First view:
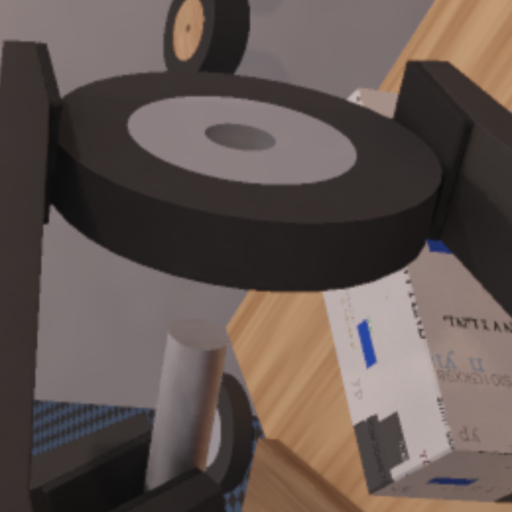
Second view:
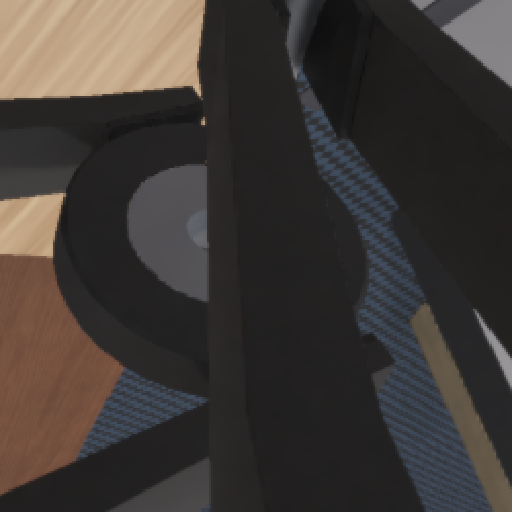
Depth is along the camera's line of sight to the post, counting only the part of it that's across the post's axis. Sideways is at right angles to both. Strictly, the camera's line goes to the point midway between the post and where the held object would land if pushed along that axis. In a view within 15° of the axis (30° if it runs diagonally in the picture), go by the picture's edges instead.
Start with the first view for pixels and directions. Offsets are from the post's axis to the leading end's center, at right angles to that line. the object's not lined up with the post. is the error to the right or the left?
to the right

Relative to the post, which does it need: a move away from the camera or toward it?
toward

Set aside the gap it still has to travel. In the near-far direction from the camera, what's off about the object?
It's too far from the camera.

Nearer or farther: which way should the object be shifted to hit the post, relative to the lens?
Nearer
